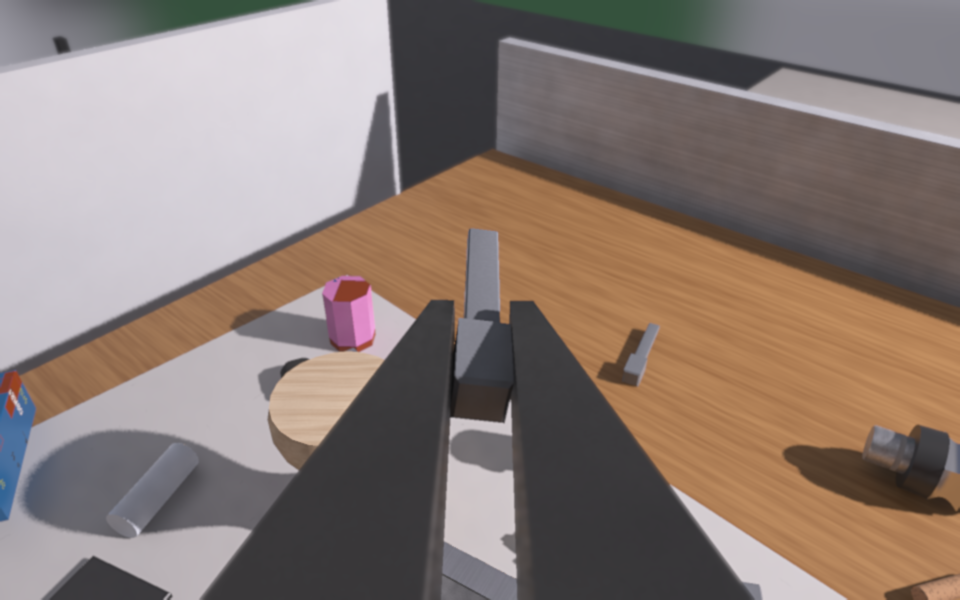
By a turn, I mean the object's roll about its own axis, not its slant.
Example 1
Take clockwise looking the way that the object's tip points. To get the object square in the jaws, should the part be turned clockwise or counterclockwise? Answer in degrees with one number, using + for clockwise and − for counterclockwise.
-8
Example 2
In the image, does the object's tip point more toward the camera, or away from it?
away
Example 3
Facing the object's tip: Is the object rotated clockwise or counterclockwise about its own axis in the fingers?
counterclockwise
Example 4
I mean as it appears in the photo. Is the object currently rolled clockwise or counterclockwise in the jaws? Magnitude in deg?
clockwise, 8°
